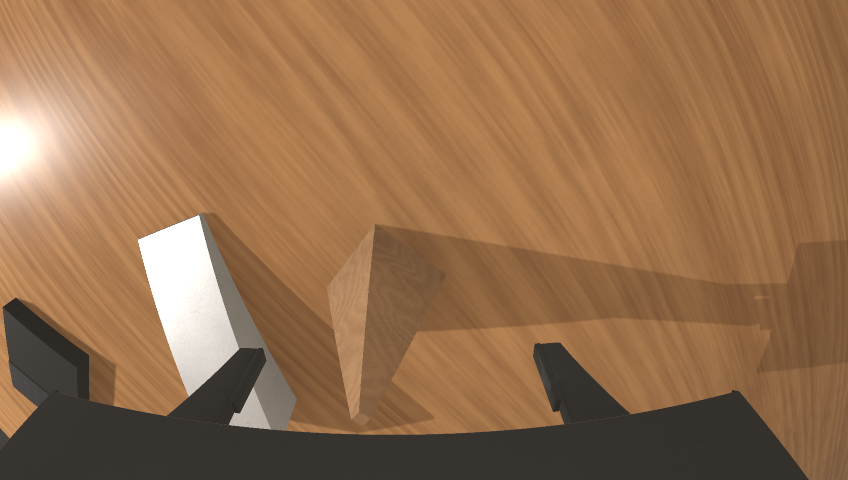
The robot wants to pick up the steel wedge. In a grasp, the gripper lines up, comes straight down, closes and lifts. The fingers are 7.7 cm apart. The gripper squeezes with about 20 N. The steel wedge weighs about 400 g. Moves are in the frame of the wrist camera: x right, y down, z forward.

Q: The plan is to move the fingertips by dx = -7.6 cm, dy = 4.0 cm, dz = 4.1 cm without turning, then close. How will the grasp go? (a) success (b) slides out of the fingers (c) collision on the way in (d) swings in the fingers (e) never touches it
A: a

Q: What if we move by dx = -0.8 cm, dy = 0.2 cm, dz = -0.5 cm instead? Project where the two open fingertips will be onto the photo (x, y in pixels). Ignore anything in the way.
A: [235, 361] and [510, 360]

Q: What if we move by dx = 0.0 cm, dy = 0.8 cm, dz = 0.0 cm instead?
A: [267, 380] and [531, 377]
